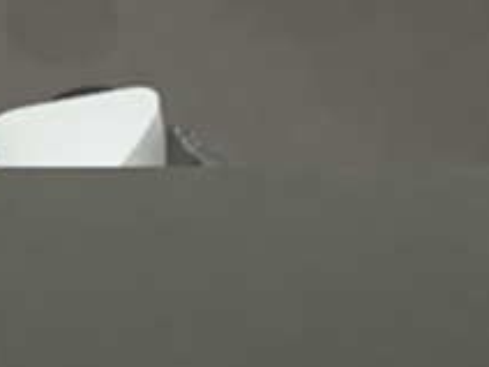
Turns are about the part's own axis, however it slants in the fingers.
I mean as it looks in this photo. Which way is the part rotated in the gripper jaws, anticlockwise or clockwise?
Anticlockwise
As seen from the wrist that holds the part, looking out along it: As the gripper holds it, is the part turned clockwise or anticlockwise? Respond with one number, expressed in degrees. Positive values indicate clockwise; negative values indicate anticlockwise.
-11
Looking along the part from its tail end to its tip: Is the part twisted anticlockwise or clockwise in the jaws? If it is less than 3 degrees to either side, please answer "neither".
Anticlockwise
